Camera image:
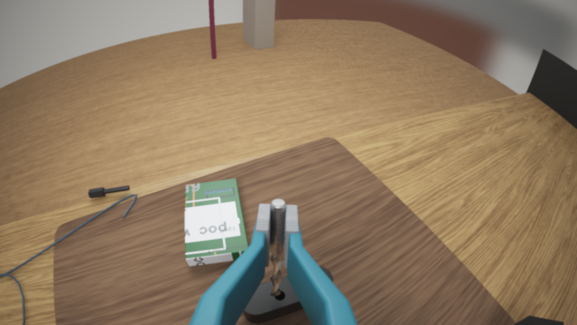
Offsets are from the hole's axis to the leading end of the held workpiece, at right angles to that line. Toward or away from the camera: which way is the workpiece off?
Toward the camera
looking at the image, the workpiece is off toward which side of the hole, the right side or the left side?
the left side
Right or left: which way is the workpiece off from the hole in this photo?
It's off to the left.
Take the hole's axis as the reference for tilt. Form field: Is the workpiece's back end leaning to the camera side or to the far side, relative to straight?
The back end leans 15° to the far side.
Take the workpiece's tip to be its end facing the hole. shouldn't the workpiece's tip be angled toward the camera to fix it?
no
